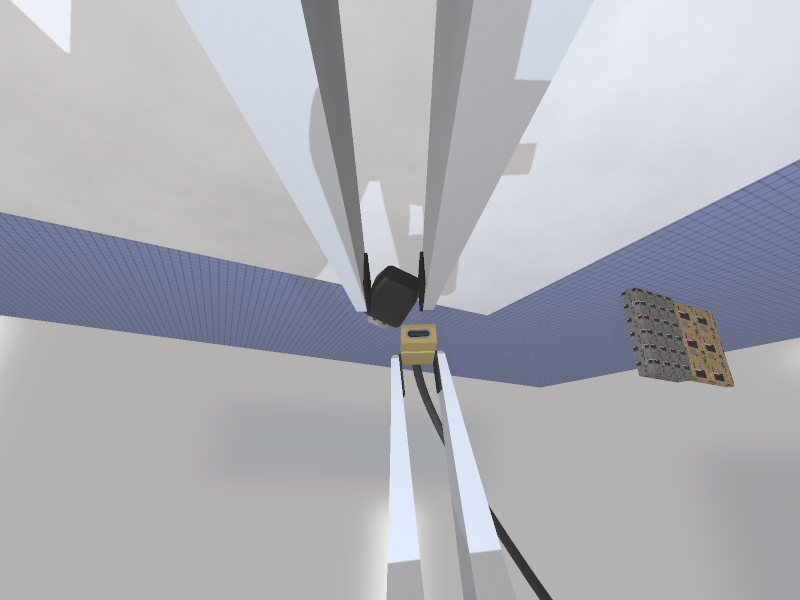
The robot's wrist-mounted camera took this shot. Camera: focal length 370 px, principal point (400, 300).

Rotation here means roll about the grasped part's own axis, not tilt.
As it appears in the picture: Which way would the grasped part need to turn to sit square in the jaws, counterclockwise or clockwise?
Counterclockwise
